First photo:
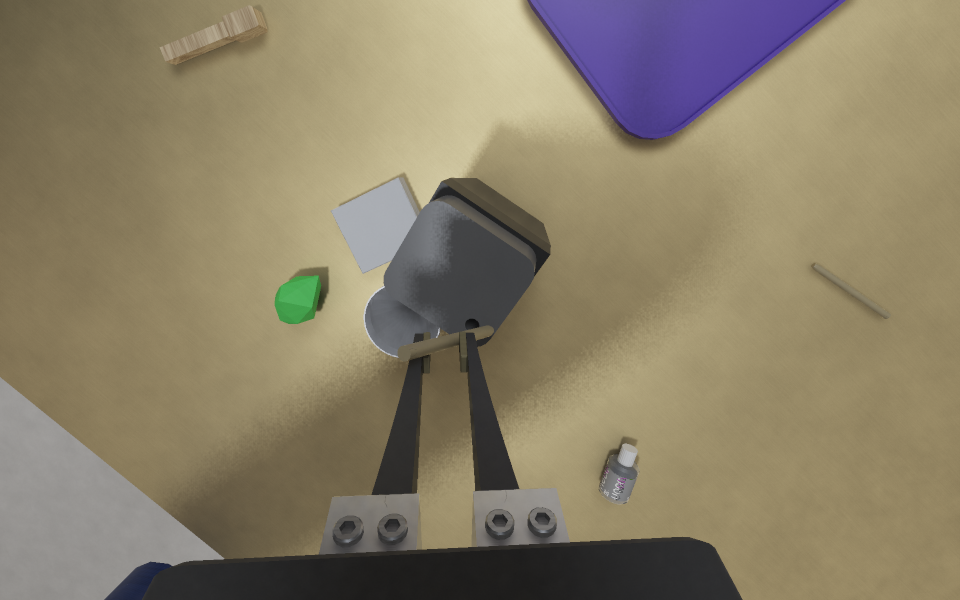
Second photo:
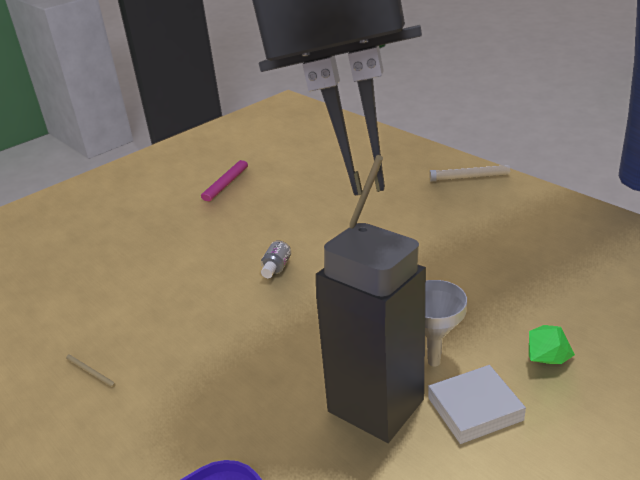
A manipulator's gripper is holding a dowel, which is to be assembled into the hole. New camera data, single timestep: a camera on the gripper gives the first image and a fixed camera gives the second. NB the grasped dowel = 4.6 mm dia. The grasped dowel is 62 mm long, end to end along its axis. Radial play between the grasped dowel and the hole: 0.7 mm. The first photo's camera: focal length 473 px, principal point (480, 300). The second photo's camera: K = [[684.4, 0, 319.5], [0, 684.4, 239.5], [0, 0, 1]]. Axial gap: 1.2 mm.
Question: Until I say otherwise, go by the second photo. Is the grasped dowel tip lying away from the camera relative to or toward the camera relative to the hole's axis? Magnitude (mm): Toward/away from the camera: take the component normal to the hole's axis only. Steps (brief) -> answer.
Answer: The second photo: tip at (351, 227), hole at (362, 229)
The first photo: tip at (490, 330), hole at (472, 325)
Let g be the gap along the axis, d the offset away from the second photo's camera, and s the offset to the right in the second photo
s ≈ -7.7 mm
In the second photo it looks 1.6 mm out along the axis: 0.87 g + 0.48 d = 1.6
In the first photo it looks -1.3 mm out along the axis: 0.4 g + 0.83 d + 0.38 s = -1.3
Solving: g = 1.0 mm, d = 1.5 mm
So: 1.5 mm away

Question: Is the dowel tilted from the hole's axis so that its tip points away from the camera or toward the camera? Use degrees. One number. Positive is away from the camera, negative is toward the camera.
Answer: 15

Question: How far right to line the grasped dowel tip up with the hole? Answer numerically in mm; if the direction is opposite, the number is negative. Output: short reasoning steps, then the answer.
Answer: Tip at (351, 227), hole at (362, 229)
Gap along the axis ≈ 1.2 mm
Pushed straight in, it lands at (351, 228)
Its miss has a component of 11.4 px left
Scale that way ≈ 1.49 px/mm
Offset = 11.4 / 1.49 = 7.7 mm
So: 7.7

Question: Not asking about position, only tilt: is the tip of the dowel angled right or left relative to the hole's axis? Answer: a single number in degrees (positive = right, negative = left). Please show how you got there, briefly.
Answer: Tip at (351, 227)
50 mm back along its center line: (373, 171)
If it were straight, that would be at (351, 158)
The difference has a component of 22.2 px right
At about 1.59 px/mm, that's 22.2 / 1.59 = 14.0 mm
Its tail end leans asin(14.0 / 50) = 16° that way, so its tip points left
So: -16
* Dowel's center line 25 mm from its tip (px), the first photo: (462, 337)
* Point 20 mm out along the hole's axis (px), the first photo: (463, 345)
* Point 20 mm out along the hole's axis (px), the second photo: (363, 203)
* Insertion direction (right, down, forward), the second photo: [0.02, 0.87, 0.50]
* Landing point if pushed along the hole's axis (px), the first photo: (490, 329)

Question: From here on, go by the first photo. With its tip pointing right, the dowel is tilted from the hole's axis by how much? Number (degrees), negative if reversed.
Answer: 21

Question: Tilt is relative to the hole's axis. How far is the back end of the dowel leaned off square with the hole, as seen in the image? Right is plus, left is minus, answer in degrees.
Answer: -21°
